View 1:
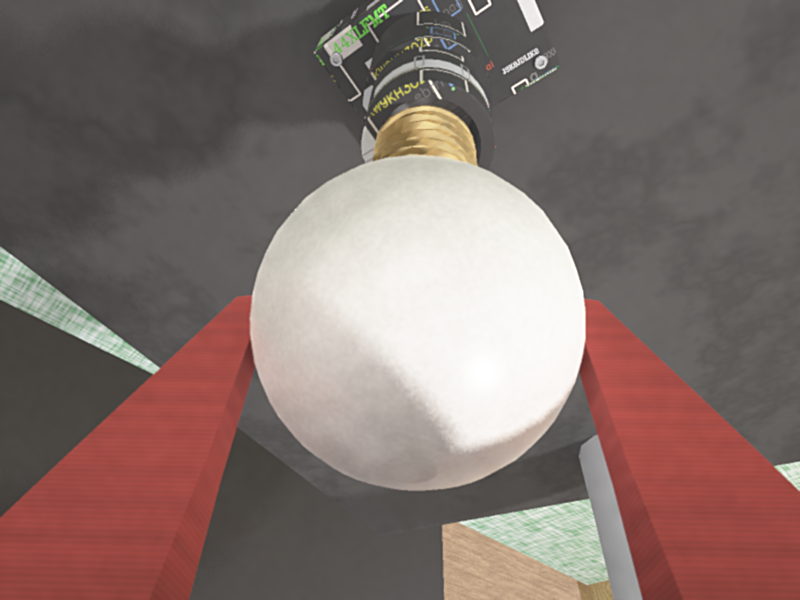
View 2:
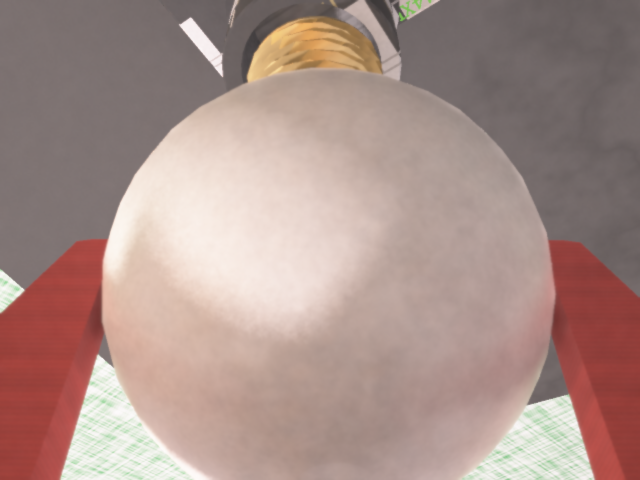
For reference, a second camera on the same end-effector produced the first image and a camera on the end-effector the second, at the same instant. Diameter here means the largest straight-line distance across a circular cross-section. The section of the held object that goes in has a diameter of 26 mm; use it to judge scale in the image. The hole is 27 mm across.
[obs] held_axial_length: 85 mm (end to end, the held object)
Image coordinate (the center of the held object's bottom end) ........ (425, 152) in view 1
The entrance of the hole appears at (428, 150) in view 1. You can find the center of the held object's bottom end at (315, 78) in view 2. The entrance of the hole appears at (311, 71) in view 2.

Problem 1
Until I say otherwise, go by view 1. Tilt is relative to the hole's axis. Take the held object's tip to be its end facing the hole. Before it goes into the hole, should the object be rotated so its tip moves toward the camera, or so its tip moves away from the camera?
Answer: It should be rotated so its tip moves away from the camera.
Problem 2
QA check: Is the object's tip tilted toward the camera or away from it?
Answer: The tip is tilted 2° toward the camera.
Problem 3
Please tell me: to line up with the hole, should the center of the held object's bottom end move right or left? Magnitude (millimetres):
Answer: Right, 1 mm
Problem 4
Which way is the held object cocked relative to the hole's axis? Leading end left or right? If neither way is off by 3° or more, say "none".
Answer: none
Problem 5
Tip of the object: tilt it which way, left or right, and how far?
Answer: 2° to the left
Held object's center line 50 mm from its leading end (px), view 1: (418, 288)
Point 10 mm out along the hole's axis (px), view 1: (428, 169)
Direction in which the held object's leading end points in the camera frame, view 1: [0.06, -0.71, 0.70]
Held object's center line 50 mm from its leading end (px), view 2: (324, 248)
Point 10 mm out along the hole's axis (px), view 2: (310, 97)
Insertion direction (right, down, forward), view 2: [0.01, -0.67, 0.74]
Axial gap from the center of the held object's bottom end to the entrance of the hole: 2 mm
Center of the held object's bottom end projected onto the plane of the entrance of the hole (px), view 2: (315, 73)
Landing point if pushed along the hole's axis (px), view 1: (425, 149)
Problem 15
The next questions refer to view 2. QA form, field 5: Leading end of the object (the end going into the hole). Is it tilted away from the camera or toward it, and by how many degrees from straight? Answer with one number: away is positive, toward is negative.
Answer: 2°
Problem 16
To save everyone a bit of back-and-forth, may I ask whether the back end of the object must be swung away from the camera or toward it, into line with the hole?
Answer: Away
